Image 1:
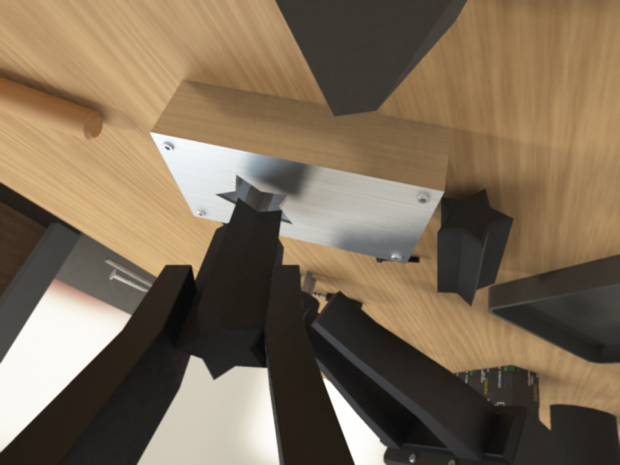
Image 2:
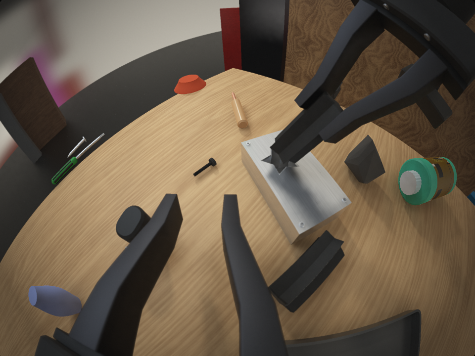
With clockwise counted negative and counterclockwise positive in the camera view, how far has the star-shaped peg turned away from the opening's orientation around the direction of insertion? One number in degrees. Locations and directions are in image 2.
+3.5°
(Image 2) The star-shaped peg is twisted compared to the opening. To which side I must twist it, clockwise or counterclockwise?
Clockwise
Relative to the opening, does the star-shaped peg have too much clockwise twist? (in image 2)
No.
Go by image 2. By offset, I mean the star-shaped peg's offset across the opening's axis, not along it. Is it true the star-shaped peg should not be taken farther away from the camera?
No
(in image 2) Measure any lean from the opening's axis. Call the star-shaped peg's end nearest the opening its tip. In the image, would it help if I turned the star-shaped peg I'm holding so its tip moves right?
Yes
